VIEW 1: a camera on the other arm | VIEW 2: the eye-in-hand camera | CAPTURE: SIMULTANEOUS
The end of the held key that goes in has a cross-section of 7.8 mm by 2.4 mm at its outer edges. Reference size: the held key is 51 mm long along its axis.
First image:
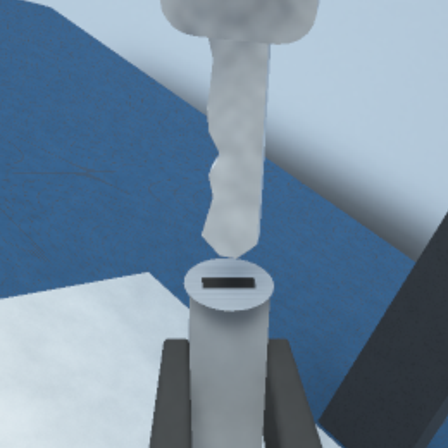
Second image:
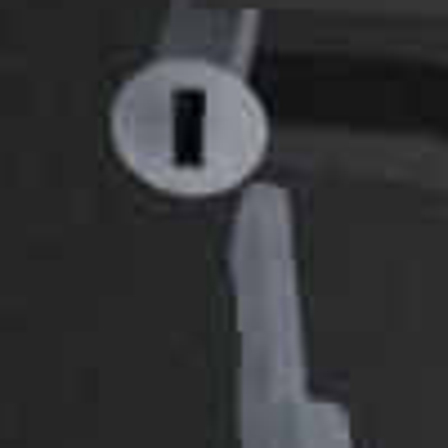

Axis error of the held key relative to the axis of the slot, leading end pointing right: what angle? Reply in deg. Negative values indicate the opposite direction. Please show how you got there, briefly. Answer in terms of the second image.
Leading end at (256, 204)
30 mm back along its center line: (273, 447)
If it were straight, that would be at (214, 440)
The difference has a component of 58.6 px right
At about 14.55 px/mm, that's 58.6 / 14.55 = 4.0 mm
Its tail end leans asin(4.0 / 30) = 8° that way, so its leading end points left
Answer: -8

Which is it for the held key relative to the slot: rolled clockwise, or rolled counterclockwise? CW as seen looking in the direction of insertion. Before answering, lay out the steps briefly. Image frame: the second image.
Across its leading end, its midline runs from (242, 200) to (270, 207)
Matched to the slot, that would run from (242, 203) to (271, 204)
So it's rolled about 15° clockwise
Answer: Clockwise
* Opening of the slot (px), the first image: (228, 283)
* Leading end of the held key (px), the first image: (229, 251)
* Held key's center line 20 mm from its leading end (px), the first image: (234, 128)
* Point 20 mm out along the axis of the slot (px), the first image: (232, 165)
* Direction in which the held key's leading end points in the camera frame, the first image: [0.01, 0.89, 0.46]
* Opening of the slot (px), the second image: (188, 128)
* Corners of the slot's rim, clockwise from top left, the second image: (173, 86), (205, 89), (203, 169), (171, 166)
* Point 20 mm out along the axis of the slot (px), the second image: (155, 257)
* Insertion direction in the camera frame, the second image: [0.15, -0.39, 0.91]
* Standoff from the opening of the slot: 10.0 mm
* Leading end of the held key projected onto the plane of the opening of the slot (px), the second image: (267, 141)
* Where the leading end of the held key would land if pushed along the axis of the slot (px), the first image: (228, 311)

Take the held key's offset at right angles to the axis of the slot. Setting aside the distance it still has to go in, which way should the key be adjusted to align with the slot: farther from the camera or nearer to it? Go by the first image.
Farther

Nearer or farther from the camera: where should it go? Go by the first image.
farther
